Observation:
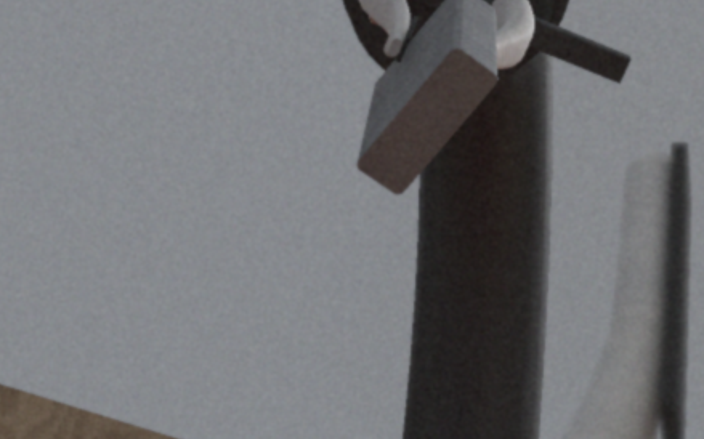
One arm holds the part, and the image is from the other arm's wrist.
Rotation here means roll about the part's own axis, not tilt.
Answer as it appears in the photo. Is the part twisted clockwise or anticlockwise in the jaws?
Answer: Clockwise
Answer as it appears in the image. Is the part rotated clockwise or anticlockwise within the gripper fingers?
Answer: Clockwise
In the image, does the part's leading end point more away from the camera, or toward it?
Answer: Toward
